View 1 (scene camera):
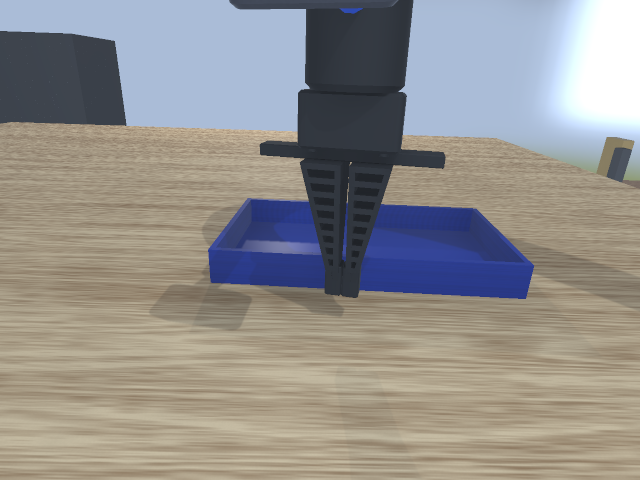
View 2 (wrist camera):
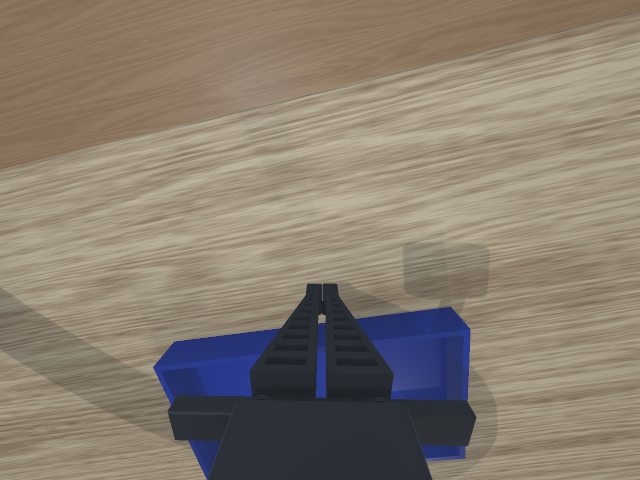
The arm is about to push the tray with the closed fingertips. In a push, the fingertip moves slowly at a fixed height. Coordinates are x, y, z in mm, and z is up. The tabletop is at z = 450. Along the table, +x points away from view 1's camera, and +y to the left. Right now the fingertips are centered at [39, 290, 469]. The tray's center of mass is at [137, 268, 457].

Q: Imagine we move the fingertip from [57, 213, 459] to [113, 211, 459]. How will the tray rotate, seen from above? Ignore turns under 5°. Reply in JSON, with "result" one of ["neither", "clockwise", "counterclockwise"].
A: {"result": "counterclockwise"}
